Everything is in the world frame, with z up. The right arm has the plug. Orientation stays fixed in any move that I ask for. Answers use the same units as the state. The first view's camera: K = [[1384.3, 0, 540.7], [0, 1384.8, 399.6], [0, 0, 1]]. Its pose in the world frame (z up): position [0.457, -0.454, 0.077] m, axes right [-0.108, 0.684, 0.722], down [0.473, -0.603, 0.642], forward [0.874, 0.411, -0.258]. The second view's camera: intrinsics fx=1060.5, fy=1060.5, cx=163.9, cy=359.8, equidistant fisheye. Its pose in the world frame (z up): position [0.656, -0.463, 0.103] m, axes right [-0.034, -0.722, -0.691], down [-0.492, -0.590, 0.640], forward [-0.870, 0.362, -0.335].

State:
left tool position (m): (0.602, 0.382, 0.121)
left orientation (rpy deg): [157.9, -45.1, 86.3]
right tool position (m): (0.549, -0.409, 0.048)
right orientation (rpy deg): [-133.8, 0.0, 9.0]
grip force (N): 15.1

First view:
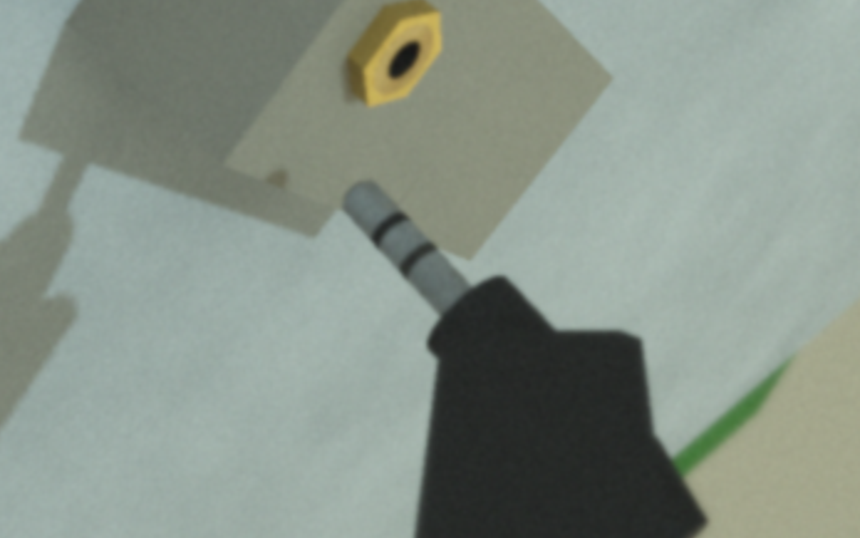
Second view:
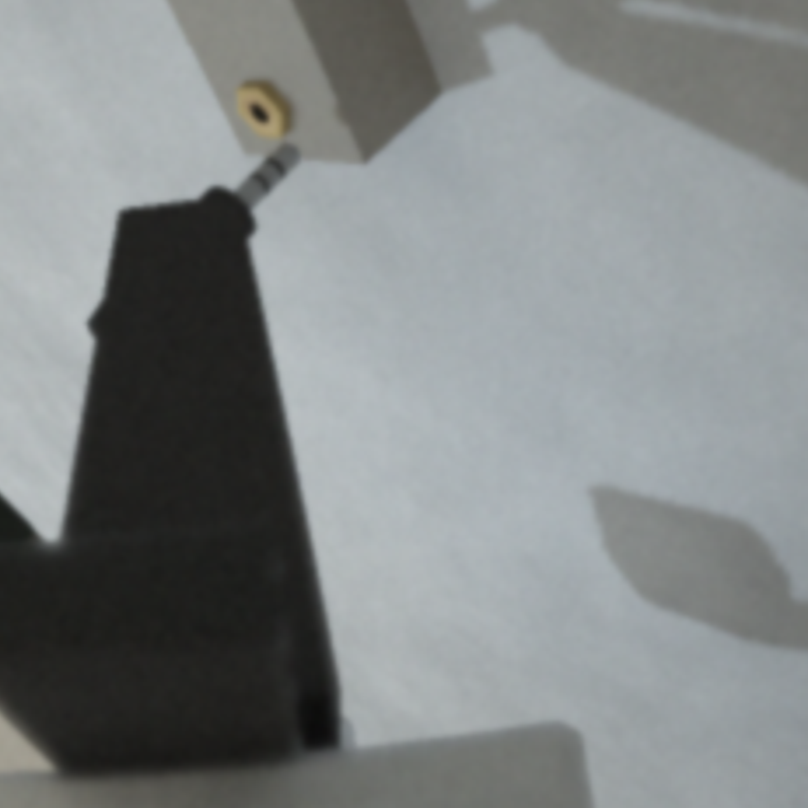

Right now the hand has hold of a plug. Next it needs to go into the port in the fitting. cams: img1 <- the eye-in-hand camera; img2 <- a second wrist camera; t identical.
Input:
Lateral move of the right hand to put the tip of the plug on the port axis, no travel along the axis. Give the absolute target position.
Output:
(0.545, -0.399, 0.048)
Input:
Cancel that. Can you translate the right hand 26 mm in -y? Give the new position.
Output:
(0.549, -0.435, 0.048)
